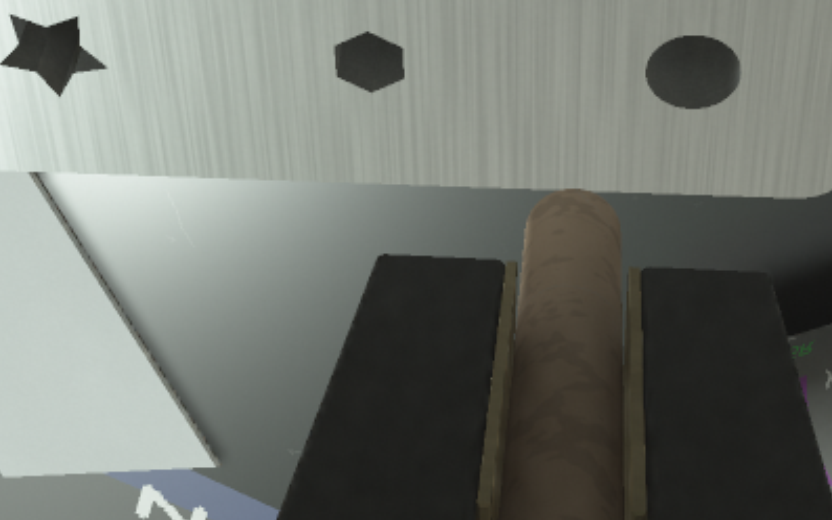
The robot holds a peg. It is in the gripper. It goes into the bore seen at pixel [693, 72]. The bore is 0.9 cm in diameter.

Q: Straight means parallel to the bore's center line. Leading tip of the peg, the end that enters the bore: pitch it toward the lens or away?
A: Toward the lens

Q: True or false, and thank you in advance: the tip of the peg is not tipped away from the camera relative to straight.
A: False

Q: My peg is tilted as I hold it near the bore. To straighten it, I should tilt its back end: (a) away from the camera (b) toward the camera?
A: a

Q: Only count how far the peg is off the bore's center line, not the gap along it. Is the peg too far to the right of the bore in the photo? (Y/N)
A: N

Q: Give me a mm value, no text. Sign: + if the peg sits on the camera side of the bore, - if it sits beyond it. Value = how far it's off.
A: -0.8
